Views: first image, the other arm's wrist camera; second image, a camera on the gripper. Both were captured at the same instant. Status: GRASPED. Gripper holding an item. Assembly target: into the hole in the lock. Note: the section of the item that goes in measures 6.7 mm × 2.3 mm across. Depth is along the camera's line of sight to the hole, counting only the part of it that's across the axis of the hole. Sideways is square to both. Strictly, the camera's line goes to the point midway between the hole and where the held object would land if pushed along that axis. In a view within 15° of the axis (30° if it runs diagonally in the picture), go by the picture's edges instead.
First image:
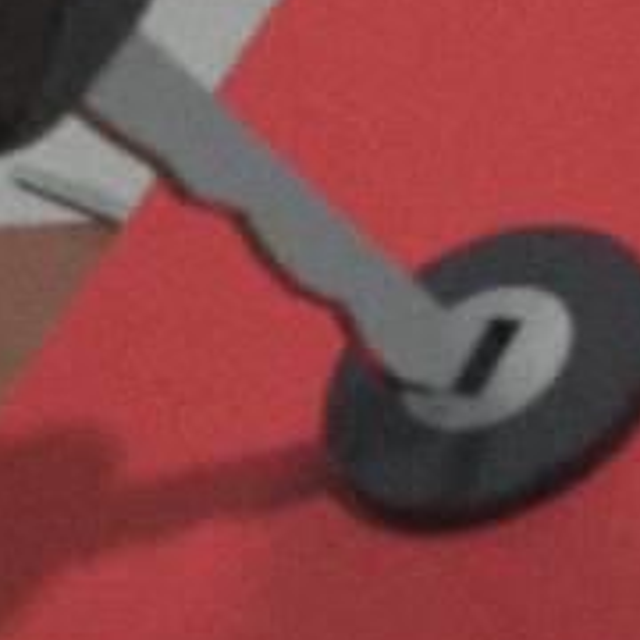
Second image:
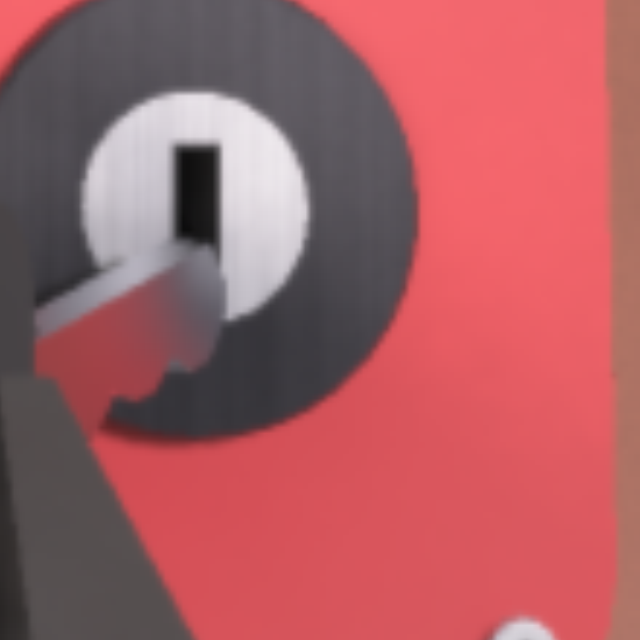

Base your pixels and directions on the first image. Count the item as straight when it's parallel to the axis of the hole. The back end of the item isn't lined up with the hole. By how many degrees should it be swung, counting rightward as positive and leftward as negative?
+15°
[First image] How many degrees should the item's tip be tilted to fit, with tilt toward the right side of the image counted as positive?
-15°
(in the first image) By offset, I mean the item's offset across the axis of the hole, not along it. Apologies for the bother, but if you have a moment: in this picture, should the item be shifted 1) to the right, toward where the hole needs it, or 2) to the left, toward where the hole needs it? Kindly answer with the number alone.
1
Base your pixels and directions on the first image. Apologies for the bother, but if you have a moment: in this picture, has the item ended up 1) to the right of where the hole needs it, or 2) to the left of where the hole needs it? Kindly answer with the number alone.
2
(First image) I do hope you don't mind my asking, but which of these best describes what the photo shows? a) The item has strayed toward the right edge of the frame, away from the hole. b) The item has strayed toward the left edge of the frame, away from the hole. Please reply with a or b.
b
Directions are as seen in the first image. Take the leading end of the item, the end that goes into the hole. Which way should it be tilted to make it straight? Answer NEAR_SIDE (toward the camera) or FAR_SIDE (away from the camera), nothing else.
FAR_SIDE
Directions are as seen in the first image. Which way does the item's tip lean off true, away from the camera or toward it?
Toward
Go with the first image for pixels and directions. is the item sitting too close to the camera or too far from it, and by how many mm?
too close to the camera, 2.8 mm
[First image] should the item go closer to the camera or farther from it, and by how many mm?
farther from the camera, 2.8 mm
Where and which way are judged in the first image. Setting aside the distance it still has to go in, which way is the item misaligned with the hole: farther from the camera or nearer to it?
Nearer
